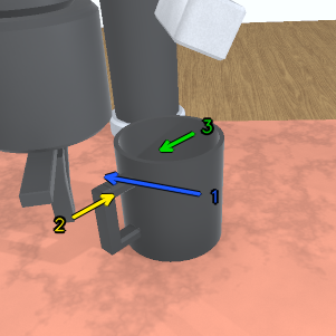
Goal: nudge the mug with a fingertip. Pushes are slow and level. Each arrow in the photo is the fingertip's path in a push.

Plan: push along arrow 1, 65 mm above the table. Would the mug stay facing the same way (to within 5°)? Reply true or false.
false
